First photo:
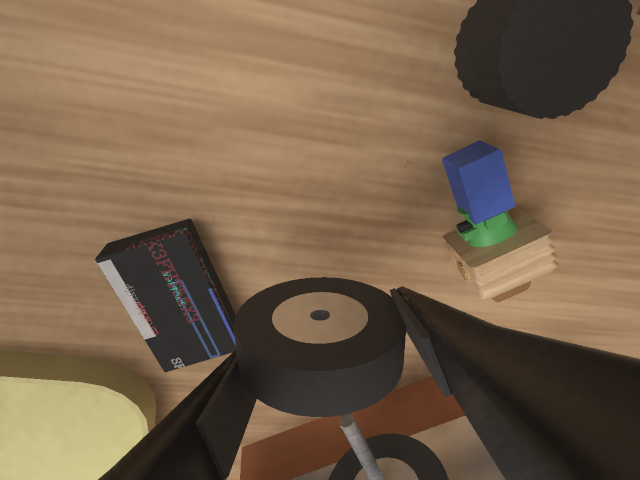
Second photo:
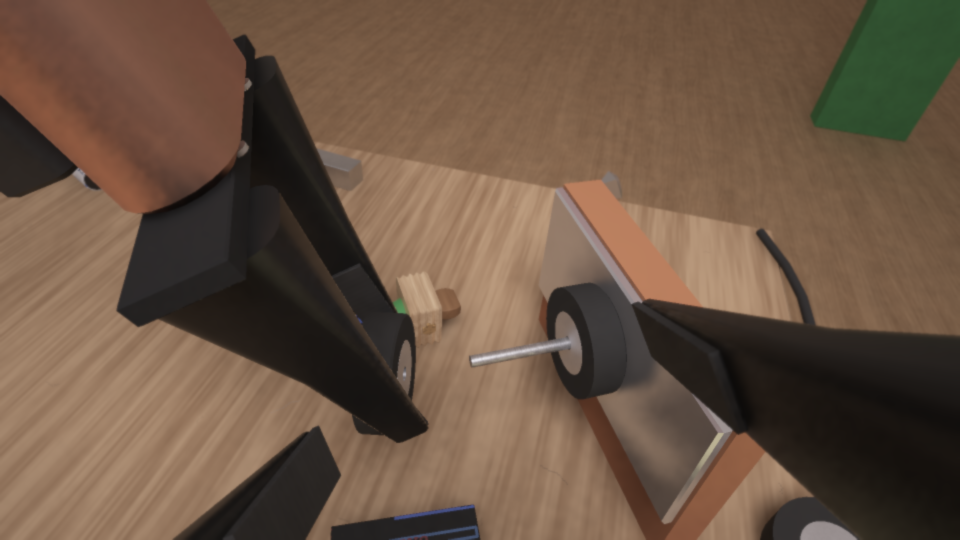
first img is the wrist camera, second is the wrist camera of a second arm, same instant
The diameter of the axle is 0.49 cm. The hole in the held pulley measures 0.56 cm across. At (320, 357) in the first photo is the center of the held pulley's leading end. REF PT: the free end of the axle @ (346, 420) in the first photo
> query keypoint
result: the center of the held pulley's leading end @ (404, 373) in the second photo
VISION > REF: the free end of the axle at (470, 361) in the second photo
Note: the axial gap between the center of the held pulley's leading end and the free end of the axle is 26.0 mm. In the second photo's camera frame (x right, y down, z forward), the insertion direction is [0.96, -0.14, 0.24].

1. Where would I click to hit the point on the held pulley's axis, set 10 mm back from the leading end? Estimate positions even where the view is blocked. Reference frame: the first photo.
(320, 327)

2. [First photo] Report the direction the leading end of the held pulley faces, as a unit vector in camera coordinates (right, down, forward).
[0.01, 0.93, 0.38]

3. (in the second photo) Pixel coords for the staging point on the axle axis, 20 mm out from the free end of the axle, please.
(420, 371)

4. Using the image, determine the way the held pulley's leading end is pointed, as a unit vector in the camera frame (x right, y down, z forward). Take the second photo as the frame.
[1.00, 0.04, -0.07]

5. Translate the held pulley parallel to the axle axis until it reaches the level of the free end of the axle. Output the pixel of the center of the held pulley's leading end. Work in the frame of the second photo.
(469, 361)

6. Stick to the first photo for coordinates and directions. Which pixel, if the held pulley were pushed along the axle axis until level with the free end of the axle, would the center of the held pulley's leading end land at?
(350, 414)

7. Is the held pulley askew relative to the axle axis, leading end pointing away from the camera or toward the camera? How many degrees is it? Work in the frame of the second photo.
16.2° toward

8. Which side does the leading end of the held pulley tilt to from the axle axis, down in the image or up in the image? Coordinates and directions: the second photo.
Down

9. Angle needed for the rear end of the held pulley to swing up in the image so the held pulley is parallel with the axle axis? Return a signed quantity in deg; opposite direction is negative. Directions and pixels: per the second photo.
-13.5

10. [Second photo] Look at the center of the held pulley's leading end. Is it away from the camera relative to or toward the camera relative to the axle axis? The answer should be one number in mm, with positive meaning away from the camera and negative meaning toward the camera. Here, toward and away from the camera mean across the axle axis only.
2

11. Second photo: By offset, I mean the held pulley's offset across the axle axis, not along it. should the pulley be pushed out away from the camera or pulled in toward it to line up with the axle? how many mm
pulled in toward the camera, 2 mm
